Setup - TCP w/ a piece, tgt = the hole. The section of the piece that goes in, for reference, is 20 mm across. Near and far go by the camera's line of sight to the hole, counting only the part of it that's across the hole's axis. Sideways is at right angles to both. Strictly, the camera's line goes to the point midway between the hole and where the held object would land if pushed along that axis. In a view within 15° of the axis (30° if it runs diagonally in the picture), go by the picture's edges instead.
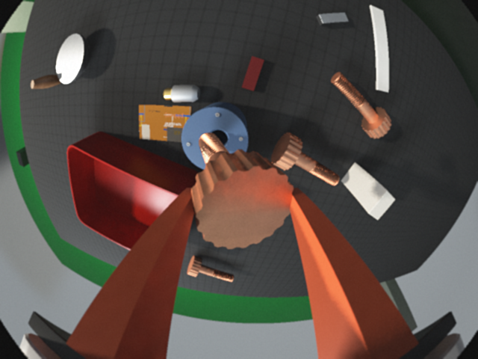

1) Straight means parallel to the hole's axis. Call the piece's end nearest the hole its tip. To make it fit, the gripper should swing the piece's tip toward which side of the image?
Right
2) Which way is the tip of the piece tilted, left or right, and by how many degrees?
Left, 17.7 degrees
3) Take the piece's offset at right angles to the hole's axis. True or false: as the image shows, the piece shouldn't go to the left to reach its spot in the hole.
True
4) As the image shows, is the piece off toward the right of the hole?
No
